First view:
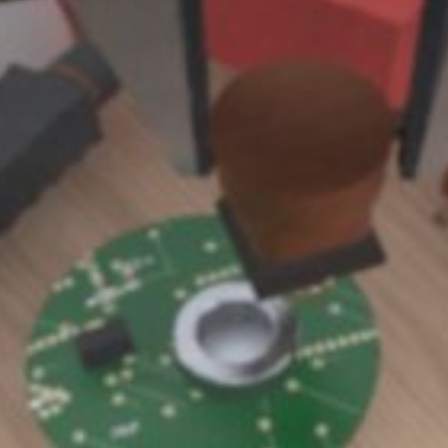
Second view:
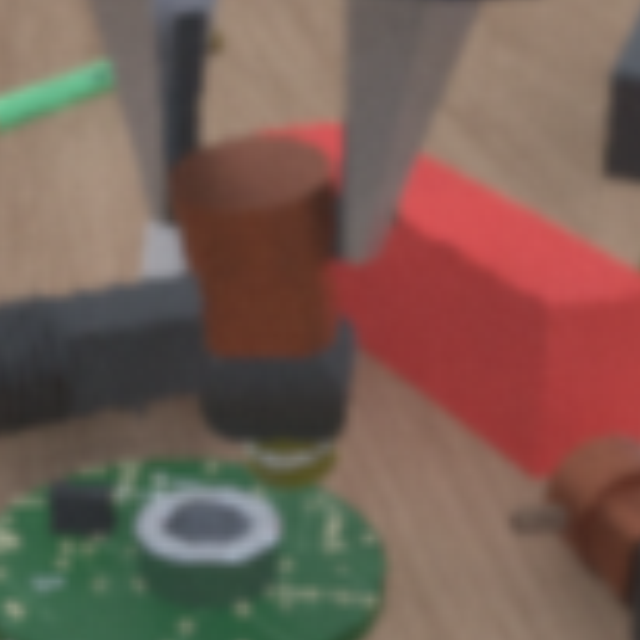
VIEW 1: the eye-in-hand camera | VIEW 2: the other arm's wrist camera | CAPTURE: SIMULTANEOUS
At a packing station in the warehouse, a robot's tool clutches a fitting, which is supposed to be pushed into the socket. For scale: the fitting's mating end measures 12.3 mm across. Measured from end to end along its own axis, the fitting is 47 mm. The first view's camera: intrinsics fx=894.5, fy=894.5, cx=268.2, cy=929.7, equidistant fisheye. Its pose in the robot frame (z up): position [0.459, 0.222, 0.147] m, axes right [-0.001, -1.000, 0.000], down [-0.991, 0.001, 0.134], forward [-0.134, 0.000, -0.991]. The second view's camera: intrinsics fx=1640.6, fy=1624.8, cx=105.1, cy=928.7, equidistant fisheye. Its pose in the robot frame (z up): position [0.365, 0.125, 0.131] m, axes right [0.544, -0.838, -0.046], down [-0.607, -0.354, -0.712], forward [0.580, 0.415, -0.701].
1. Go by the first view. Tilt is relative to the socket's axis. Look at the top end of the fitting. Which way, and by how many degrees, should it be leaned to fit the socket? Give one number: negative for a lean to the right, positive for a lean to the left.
-1.6°
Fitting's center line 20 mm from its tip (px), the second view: (276,346)
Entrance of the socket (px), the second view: (208,521)
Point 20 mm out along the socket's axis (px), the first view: (231,263)
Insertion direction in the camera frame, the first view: [0.00, -0.13, 0.99]
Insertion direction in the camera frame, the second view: [0.05, 0.71, 0.70]
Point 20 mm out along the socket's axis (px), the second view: (206,395)
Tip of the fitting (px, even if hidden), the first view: (300,269)
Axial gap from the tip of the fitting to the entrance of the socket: 9 mm
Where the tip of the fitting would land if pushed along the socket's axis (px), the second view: (292,519)
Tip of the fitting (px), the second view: (293,463)
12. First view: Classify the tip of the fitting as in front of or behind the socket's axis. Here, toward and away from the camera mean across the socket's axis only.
Behind
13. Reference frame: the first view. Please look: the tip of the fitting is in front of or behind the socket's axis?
Behind
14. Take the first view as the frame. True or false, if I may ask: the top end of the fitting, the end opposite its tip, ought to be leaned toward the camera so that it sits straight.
False
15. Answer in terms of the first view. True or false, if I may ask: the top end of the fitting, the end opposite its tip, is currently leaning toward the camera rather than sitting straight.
True
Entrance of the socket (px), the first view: (235,329)
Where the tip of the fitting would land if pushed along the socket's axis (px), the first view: (298,299)
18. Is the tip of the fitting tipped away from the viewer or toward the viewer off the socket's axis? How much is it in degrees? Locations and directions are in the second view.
10.2 degrees away
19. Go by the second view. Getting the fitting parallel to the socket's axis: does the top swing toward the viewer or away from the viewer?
Away
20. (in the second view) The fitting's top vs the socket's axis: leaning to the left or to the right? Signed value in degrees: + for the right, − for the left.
-7.4
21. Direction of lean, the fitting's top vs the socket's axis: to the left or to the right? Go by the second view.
Left
